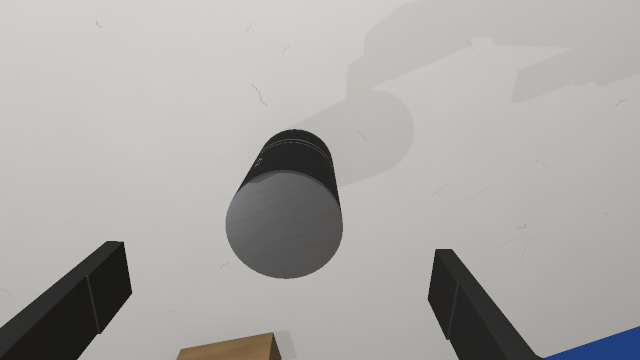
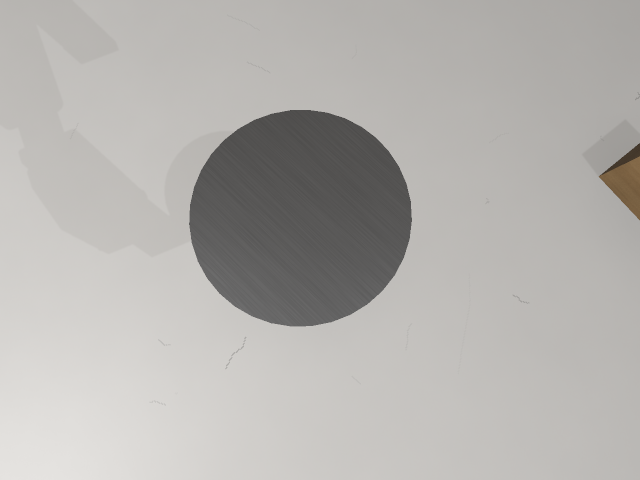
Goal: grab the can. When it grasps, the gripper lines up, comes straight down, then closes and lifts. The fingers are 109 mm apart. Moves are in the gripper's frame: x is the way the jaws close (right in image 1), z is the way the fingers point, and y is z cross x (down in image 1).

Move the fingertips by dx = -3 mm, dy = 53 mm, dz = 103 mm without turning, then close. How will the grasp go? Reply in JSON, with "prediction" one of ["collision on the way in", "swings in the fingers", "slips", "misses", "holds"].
{"prediction": "slips"}

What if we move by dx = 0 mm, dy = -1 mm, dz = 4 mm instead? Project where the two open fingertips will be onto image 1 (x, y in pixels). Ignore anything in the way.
(133, 258) and (428, 264)

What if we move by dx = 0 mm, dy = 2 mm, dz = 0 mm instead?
(128, 272) and (430, 279)

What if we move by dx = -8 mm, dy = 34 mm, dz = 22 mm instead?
(146, 306) and (388, 311)
